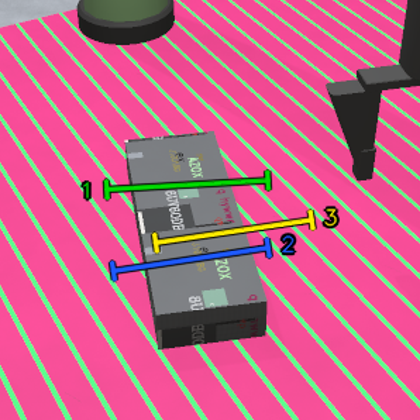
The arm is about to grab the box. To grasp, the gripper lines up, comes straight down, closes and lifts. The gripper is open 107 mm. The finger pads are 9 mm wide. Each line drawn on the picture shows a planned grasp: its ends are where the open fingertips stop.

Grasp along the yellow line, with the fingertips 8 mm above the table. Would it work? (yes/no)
no
